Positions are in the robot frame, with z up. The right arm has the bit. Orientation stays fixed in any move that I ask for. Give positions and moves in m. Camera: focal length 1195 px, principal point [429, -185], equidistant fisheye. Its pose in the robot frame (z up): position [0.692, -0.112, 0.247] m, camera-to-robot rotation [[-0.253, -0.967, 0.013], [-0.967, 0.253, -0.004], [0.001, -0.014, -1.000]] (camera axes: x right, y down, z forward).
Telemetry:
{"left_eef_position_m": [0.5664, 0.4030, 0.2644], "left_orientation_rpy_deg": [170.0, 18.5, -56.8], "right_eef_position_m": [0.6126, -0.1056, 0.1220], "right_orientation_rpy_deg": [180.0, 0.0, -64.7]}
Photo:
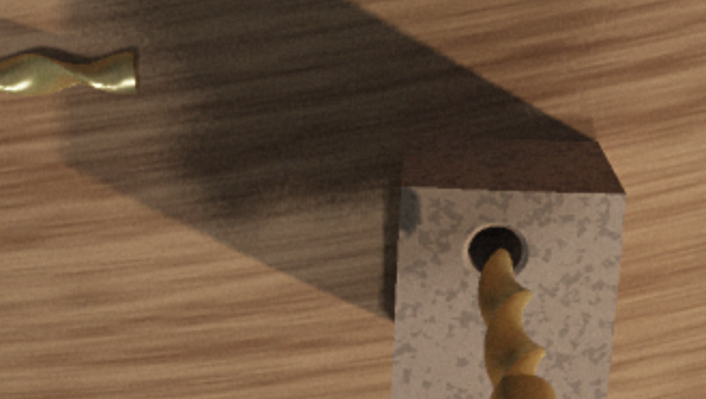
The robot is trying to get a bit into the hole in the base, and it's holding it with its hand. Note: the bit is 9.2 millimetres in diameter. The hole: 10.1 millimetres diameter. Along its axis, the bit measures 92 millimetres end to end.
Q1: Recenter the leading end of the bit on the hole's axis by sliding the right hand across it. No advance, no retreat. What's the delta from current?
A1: [0.0006, 0.0004, 0.0000]
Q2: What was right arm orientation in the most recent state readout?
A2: [180.0, 0.0, -64.7]
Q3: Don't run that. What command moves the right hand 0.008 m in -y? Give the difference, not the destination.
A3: [0.0000, -0.0080, 0.0000]
